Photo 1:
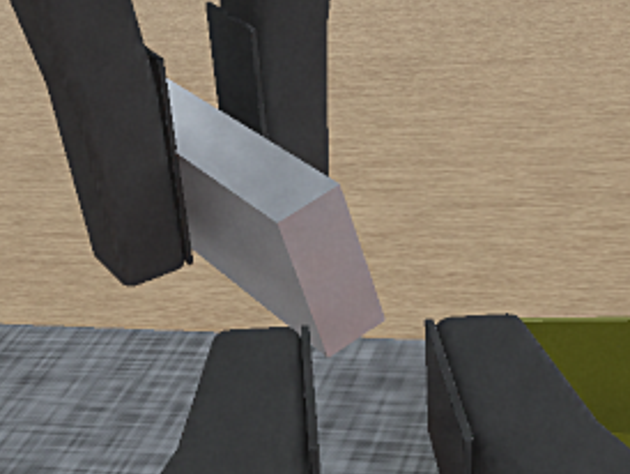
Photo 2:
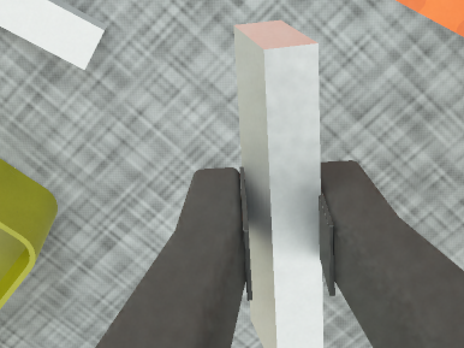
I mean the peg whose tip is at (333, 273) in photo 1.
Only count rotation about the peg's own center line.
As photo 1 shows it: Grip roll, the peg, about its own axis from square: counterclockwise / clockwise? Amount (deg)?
12° counterclockwise

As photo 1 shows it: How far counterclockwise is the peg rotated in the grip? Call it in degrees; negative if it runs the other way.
+12

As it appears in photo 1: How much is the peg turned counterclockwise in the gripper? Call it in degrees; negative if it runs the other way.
+12
